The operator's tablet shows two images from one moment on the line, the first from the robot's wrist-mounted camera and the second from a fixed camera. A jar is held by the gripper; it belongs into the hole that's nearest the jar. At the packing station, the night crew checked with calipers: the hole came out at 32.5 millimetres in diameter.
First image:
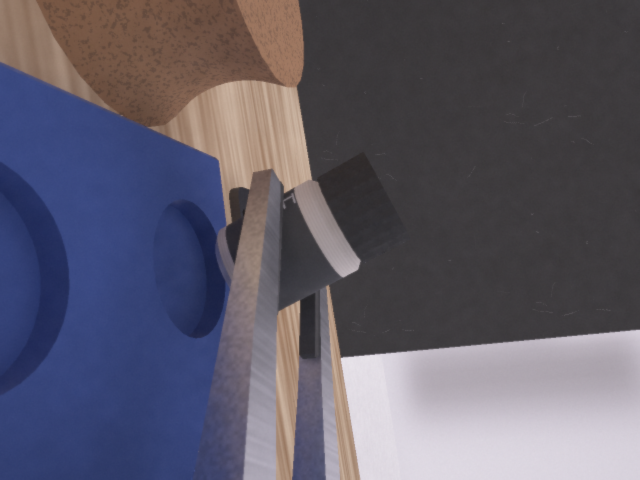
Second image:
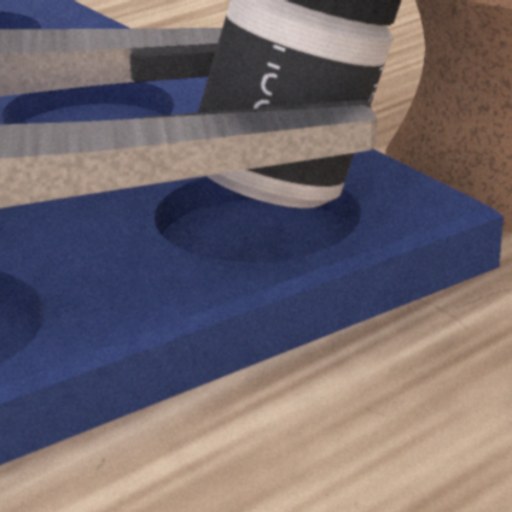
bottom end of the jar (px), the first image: [239, 275]
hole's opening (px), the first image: [193, 267]
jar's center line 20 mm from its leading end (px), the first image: [311, 236]
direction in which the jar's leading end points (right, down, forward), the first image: [-0.87, 0.47, 0.15]
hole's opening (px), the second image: [257, 212]
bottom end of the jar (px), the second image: [260, 180]
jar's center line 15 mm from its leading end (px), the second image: [290, 86]
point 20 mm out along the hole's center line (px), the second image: [254, 92]
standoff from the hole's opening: 8.5 mm
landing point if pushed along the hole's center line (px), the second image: [262, 231]
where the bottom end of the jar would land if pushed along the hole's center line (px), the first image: [207, 280]
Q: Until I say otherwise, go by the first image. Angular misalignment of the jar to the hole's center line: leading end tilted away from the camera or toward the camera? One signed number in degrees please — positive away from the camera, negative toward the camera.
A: -4.6
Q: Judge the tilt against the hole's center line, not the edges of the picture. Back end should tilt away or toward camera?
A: toward
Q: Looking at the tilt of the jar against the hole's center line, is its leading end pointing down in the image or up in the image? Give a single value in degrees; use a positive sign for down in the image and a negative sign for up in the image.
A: 19.5
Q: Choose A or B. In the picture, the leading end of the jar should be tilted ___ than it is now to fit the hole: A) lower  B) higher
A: B
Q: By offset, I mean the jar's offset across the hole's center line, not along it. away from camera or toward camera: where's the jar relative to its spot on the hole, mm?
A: away from camera, 5.6 mm
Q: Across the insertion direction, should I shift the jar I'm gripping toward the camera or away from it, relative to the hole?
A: I should shift it toward the camera.
